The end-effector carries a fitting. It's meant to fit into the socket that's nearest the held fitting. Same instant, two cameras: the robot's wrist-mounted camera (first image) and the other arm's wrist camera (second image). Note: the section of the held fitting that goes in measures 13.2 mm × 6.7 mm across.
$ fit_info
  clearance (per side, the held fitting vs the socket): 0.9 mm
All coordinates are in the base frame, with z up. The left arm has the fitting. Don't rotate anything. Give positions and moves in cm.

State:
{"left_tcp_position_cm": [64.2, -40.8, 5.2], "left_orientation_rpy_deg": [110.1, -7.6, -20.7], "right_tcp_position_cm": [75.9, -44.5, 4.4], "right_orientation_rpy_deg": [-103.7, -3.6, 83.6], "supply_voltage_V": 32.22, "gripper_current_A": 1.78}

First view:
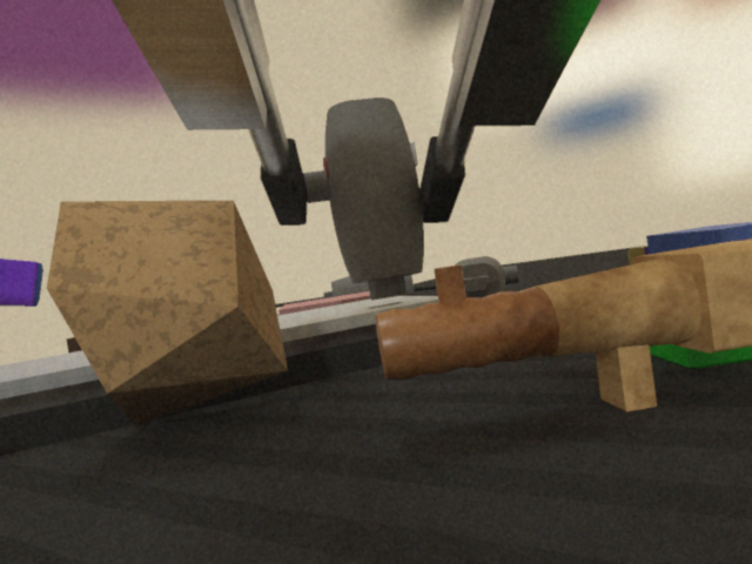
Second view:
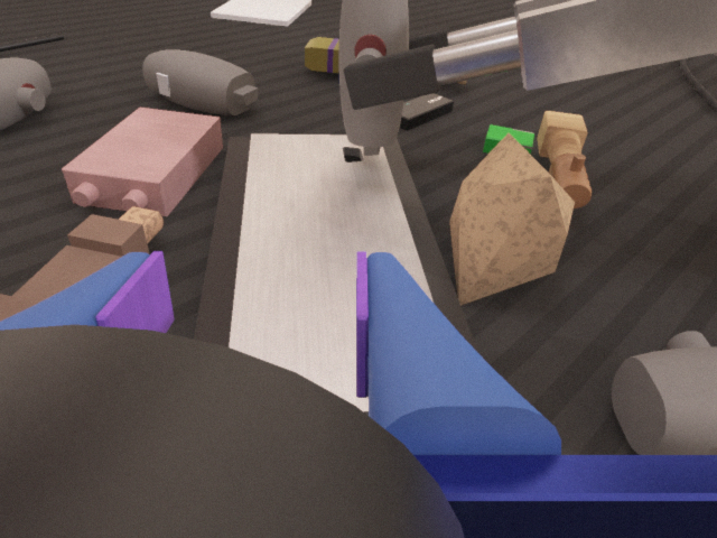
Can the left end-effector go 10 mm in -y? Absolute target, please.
[64.2, -41.8, 5.2]
